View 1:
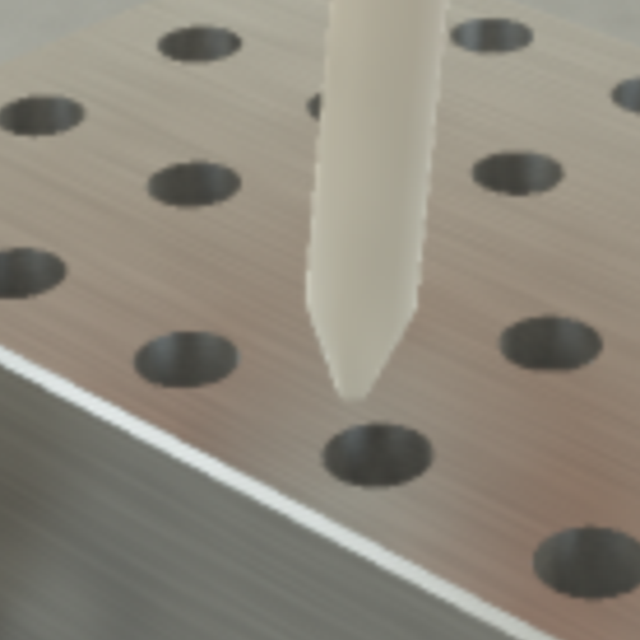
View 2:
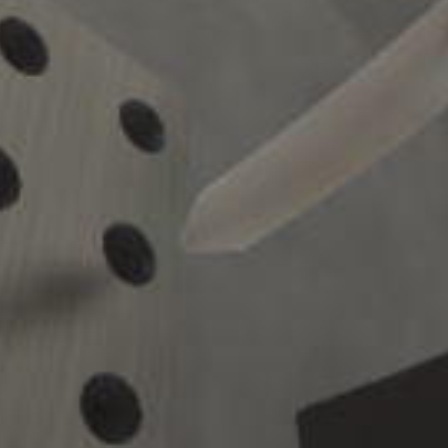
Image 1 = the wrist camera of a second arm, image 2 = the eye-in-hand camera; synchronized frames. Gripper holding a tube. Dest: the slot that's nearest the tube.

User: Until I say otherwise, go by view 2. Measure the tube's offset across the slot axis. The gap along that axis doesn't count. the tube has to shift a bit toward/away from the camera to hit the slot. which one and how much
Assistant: toward, 2.7 mm
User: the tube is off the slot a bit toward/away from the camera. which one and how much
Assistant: away, 2.7 mm
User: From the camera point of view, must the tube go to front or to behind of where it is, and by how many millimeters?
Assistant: To front, 2.7 mm
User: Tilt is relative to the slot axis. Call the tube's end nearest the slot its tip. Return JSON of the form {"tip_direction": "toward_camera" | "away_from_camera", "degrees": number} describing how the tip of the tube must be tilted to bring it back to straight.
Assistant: {"tip_direction": "toward_camera", "degrees": 7}
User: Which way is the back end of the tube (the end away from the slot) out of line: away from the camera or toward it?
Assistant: Toward it
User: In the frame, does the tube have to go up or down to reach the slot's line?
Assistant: It has to go up in the frame.
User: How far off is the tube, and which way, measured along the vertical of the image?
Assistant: 3.0 mm toward the bottom
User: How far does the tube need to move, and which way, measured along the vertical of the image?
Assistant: 3.0 mm toward the top
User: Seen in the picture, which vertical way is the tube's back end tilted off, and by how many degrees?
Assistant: Up, 6°
